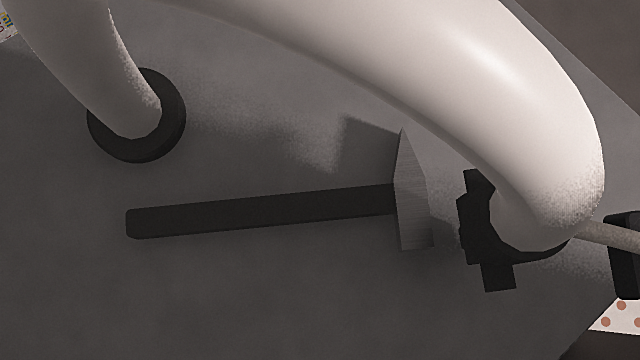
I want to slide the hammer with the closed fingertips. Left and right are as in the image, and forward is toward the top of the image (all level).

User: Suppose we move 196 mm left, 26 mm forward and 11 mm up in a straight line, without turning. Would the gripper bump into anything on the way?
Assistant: Yes
